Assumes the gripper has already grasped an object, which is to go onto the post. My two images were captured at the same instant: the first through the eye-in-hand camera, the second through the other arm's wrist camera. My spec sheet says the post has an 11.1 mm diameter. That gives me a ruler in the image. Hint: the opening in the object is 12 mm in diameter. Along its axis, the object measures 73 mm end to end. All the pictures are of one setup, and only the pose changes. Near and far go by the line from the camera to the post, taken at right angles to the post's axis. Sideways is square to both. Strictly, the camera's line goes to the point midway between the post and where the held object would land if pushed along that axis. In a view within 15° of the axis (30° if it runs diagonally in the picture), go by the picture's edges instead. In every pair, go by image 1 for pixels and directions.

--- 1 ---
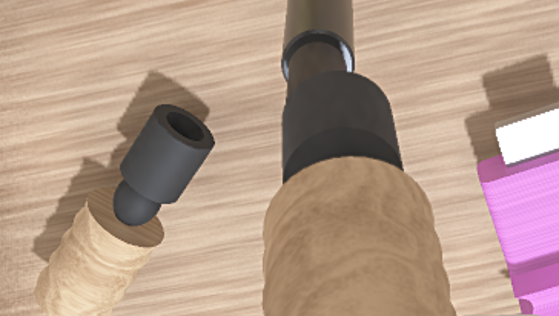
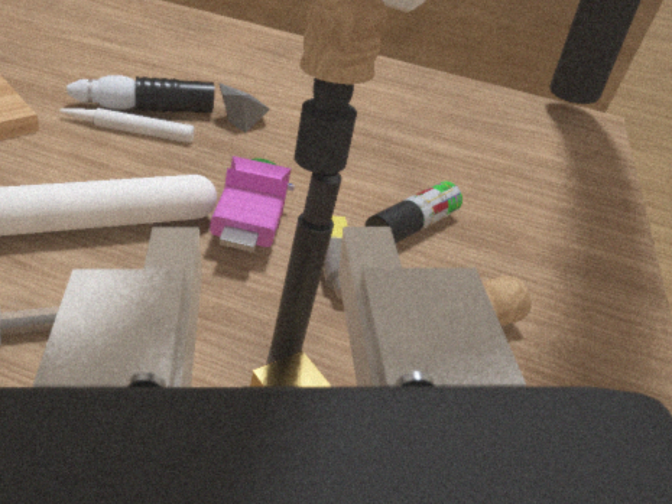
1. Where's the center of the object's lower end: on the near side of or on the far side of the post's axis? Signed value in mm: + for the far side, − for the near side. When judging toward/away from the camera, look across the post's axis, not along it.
-0.7
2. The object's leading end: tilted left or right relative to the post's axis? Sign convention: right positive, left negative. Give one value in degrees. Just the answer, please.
-3
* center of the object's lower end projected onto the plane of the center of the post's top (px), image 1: [337, 114]
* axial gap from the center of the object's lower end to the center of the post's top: 3.0 mm

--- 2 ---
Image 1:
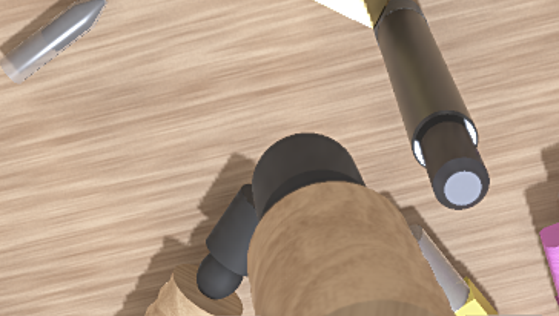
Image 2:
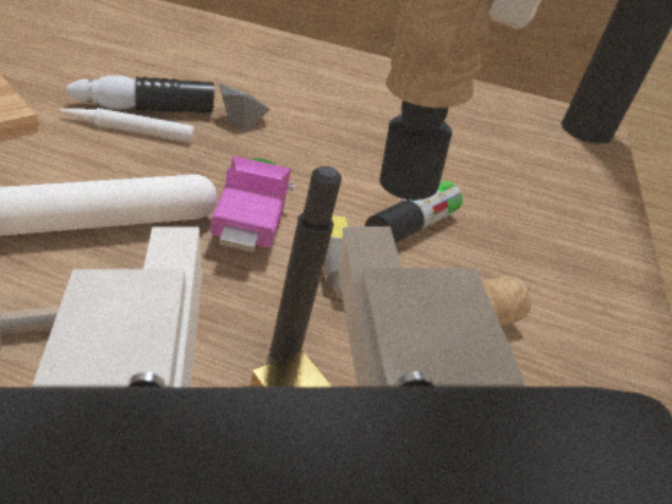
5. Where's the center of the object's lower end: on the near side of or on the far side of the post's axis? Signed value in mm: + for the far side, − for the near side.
-14.9
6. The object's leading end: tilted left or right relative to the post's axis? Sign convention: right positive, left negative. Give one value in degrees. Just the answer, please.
-5
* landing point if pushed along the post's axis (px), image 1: [302, 155]
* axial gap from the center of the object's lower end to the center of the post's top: 13.0 mm

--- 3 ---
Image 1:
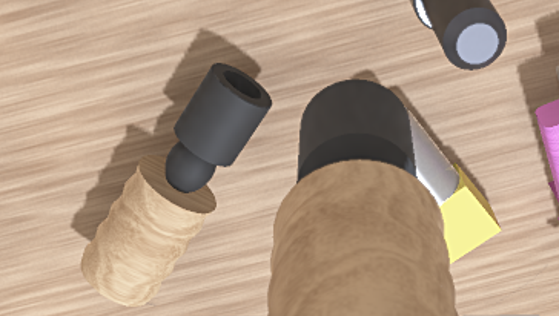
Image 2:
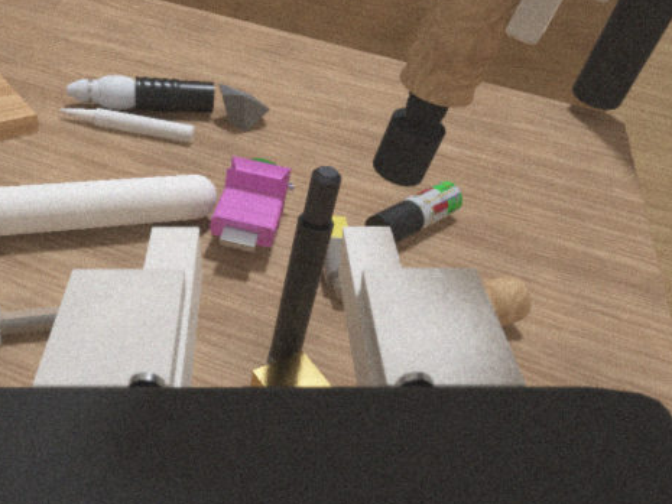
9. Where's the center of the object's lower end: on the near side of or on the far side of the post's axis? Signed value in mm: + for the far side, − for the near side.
3.8
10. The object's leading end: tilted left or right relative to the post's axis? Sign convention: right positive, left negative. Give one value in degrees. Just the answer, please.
6
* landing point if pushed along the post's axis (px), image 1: [352, 121]
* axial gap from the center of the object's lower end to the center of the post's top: 3.4 mm

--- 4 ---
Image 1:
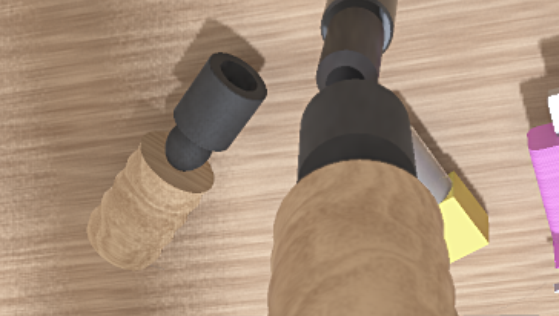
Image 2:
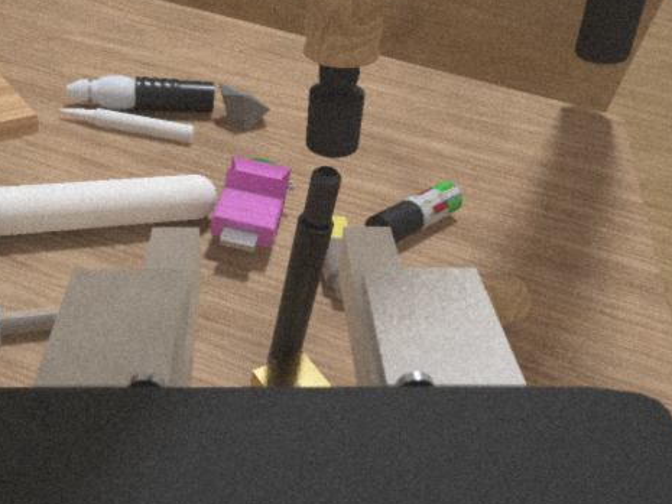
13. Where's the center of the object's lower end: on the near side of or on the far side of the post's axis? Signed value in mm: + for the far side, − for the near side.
4.0
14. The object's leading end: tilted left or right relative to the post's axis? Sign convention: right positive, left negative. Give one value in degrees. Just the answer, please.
-5
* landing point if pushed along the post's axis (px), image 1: [359, 107]
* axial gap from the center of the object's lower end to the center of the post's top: 8.2 mm

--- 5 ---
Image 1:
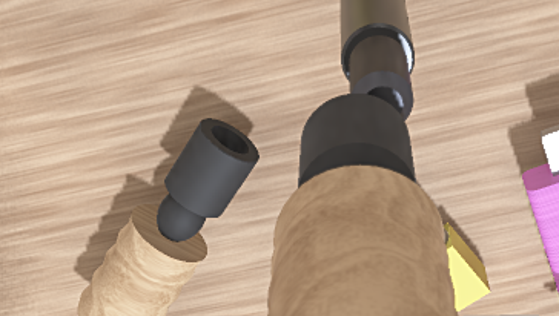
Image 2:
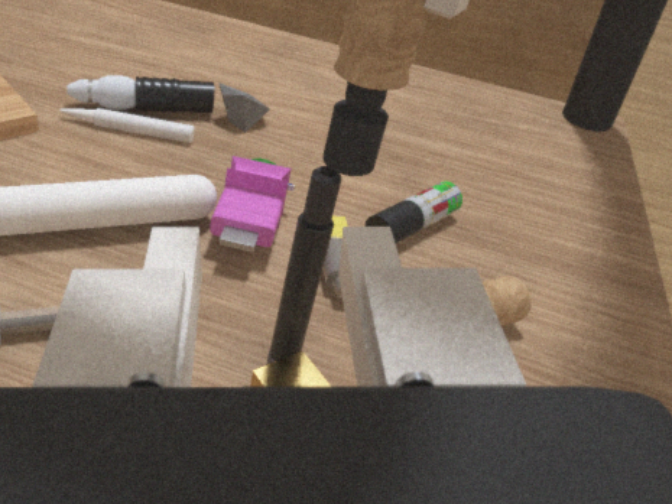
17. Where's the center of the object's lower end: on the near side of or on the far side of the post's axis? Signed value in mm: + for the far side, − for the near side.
5.5
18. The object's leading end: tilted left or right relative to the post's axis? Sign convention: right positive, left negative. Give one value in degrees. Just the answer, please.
0
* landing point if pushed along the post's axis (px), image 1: [355, 137]
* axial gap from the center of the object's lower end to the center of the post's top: 3.2 mm
